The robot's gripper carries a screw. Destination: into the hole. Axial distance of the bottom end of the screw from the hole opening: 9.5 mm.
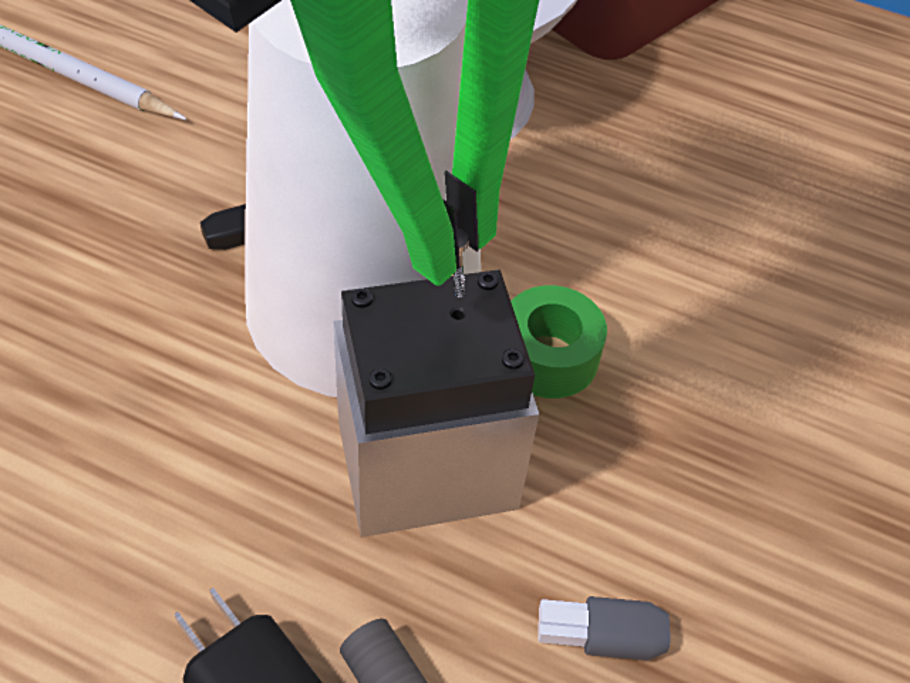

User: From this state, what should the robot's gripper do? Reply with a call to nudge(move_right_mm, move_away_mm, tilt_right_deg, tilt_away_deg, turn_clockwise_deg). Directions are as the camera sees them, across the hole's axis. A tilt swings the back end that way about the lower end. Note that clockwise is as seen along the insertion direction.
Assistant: nudge(-0.1, 0.2, 5, 6, 0)
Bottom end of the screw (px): (460, 293)
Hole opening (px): (457, 313)
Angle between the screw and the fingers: 0°
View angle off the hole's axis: 39°
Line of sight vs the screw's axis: 35°
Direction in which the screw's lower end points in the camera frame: [0.05, 0.53, 0.85]
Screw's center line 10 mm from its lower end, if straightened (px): (462, 271)
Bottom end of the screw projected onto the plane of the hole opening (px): (458, 314)
